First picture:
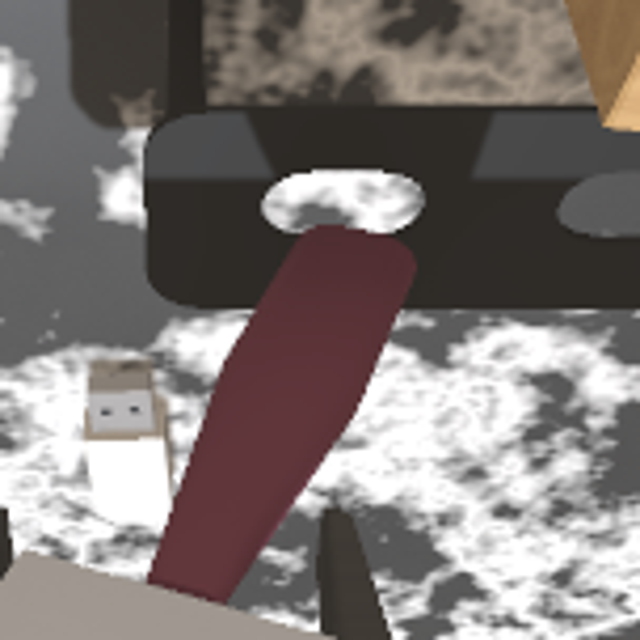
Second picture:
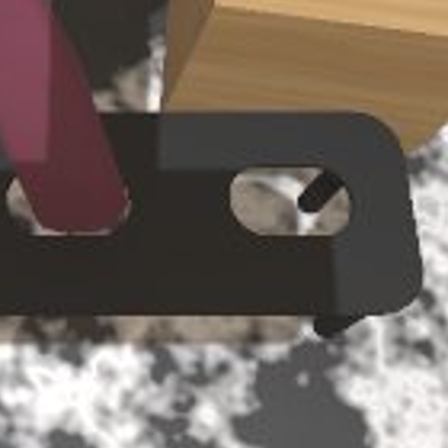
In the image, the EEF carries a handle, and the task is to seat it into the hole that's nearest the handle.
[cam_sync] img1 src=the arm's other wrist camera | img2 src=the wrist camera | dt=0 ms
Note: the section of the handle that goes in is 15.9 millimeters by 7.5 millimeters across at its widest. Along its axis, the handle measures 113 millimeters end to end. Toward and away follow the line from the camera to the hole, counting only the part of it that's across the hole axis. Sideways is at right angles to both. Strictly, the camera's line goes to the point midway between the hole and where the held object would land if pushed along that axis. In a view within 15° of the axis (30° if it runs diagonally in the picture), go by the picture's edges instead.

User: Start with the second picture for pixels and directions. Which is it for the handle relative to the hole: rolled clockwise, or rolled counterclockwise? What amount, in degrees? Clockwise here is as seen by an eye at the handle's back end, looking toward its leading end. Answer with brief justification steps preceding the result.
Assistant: Across its leading end, its midline runs from [59, 226] to [114, 217]
Matched to the hole, that would run from [59, 226] to [114, 217]
So it's rolled about 0°
Answer: 0°
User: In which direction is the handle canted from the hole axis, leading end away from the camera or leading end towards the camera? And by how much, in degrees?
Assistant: towards, 11°
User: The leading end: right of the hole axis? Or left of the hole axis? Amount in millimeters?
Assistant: right, 4.2 mm
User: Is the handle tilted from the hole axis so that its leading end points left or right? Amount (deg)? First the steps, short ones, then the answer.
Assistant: Leading end at [87, 221]
30 mm back along its center line: [40, 106]
If it were straight, that would be at [113, 158]
The difference has a component of 86.9 px left
At about 6.76 px/mm, that's 86.9 / 6.76 = 12.9 mm
Its back end leans asin(12.9 / 30) = 25° that way, so its leading end points right
Answer: right, 25°
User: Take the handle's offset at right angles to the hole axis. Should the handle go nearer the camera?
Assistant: No
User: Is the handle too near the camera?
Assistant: Yes
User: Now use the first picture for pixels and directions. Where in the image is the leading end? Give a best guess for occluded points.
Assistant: [362, 244]
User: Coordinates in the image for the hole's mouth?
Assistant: [343, 208]
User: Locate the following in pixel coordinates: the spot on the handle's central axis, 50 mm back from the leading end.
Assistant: [254, 456]
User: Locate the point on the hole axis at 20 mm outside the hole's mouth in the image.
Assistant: [357, 327]
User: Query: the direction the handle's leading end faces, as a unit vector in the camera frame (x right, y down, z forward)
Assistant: [0.33, -0.40, 0.86]
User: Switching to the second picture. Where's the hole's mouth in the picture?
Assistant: [69, 199]
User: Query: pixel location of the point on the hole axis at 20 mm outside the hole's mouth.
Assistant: [83, 158]
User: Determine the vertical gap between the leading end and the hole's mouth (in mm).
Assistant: 2.0 mm
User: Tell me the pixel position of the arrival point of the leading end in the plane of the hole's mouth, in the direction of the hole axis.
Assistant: [85, 225]
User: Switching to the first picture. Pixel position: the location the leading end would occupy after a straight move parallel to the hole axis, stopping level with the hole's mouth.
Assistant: [360, 233]
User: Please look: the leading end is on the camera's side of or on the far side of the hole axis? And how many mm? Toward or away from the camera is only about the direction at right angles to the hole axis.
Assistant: far side, 5.0 mm
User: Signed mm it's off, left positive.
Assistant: -1.8 mm
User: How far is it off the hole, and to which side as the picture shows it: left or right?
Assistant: 1.8 mm to the right
